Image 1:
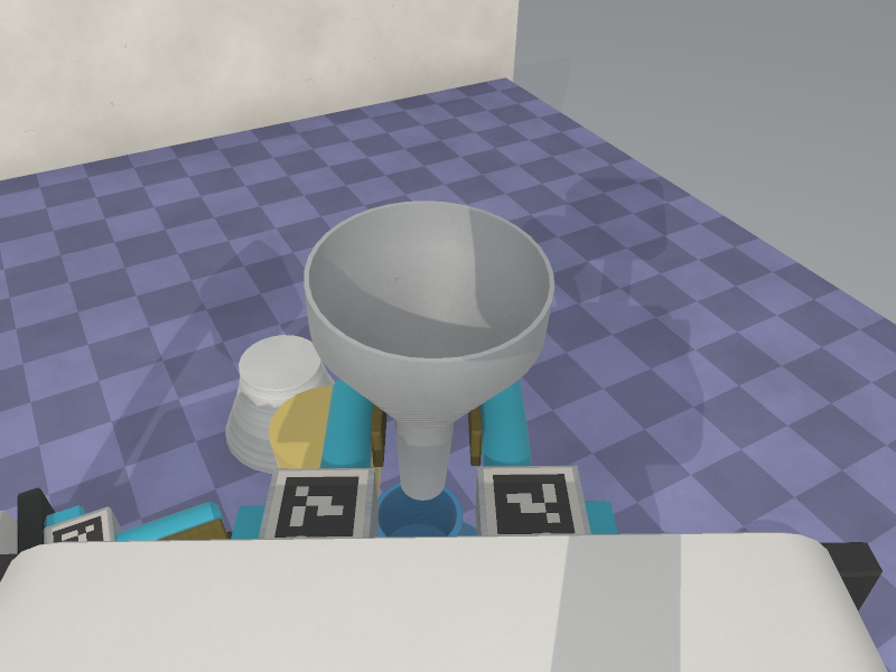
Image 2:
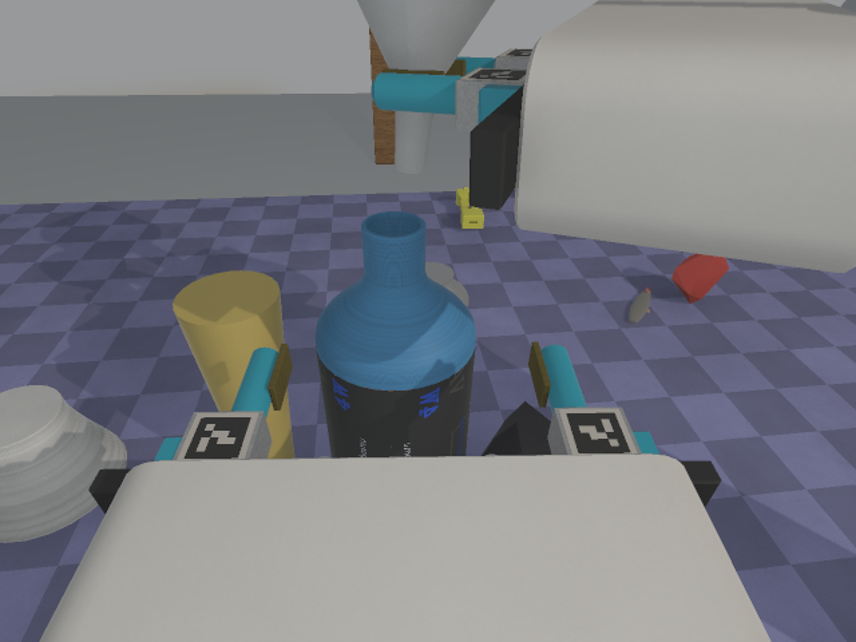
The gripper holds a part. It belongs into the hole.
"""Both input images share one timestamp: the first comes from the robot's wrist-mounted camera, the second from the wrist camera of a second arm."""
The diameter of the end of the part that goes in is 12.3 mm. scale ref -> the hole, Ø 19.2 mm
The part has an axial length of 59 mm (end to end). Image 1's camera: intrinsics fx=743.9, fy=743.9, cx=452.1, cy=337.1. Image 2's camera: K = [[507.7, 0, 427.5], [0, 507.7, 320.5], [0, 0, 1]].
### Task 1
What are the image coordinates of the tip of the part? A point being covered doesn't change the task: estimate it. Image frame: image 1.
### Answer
[422, 481]

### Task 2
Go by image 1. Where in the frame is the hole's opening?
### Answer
[417, 514]

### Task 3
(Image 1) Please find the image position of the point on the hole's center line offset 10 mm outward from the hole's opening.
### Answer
[417, 488]

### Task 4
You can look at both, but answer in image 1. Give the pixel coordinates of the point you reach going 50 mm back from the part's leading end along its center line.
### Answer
[428, 314]

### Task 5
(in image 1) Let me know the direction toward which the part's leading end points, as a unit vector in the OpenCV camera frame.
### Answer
[-0.05, 0.71, 0.70]

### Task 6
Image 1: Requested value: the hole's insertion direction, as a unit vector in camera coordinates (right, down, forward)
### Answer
[-0.02, 0.76, 0.65]

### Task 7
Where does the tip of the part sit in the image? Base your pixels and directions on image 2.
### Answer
[410, 168]

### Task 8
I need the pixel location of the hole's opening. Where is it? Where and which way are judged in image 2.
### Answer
[393, 223]

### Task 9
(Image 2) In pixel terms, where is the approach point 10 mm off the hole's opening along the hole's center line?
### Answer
[392, 195]

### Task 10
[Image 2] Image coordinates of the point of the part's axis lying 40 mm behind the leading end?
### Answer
[420, 24]

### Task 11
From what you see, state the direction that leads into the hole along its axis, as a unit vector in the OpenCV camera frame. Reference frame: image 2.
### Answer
[-0.02, 0.81, 0.58]

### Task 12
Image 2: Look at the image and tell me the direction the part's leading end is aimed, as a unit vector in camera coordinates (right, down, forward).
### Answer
[-0.09, 0.81, 0.58]

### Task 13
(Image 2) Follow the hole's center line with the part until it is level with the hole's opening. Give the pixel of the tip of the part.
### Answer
[410, 225]

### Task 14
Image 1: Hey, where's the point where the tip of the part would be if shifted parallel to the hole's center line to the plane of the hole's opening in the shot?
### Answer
[423, 533]

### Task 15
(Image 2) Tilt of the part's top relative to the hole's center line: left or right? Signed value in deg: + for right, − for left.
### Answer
4

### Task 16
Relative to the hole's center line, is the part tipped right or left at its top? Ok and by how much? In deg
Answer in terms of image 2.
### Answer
Right, 4°

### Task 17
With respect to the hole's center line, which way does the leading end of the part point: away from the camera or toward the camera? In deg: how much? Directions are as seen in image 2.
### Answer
0°

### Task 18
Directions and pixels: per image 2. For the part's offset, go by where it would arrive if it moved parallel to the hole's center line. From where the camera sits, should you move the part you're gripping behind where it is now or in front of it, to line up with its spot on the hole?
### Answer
Behind

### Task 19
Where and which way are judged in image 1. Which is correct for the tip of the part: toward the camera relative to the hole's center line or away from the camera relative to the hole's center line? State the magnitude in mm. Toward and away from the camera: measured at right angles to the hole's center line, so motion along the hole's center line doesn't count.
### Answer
Toward, 6 mm

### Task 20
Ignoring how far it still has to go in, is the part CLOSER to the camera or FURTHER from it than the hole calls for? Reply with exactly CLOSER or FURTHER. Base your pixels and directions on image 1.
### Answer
CLOSER
